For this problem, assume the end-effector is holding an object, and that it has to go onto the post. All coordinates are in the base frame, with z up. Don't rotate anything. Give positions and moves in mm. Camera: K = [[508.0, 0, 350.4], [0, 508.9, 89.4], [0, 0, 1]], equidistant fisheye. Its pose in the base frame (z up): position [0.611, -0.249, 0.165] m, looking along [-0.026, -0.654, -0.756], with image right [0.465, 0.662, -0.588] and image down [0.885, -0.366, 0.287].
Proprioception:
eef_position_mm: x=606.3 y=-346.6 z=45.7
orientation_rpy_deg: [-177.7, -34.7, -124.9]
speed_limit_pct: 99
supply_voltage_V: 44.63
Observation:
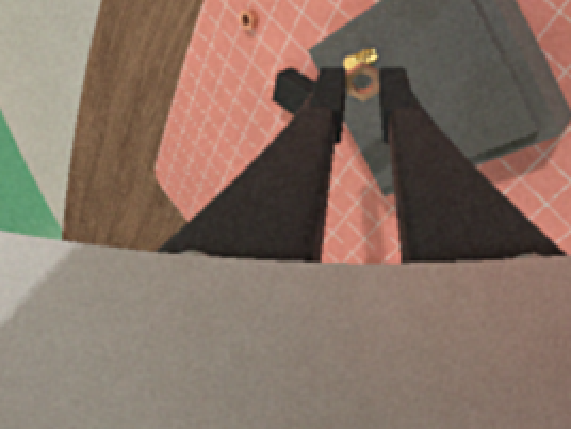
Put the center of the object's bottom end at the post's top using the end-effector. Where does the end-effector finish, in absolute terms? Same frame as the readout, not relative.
x=598.8 y=-364.3 z=26.3
